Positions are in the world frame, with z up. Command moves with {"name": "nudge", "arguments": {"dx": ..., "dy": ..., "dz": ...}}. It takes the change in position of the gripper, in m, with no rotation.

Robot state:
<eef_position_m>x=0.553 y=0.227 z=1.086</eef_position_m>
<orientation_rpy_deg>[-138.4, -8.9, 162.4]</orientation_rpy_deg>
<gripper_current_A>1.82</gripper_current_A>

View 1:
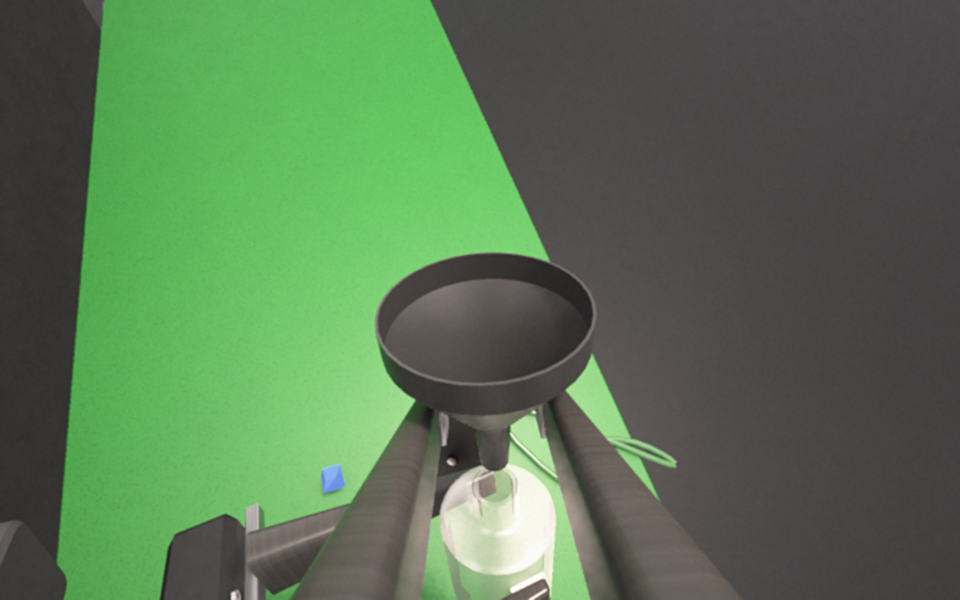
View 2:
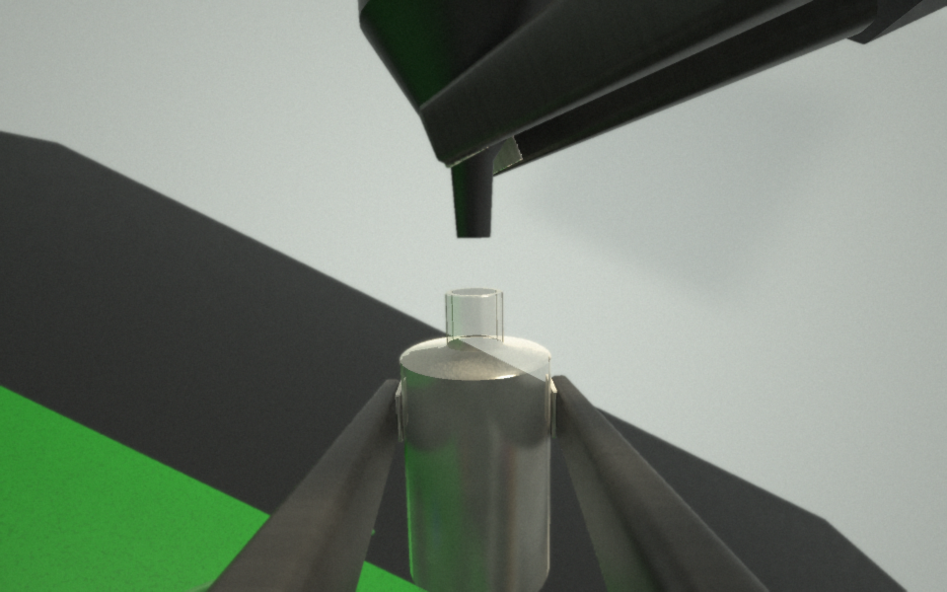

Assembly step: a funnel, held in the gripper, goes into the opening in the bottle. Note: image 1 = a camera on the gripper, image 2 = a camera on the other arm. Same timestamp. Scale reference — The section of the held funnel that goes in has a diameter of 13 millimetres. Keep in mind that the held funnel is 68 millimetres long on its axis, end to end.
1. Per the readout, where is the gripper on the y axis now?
0.227 m

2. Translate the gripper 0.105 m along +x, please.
{"name": "nudge", "arguments": {"dx": 0.105, "dy": 0.000, "dz": 0.000}}
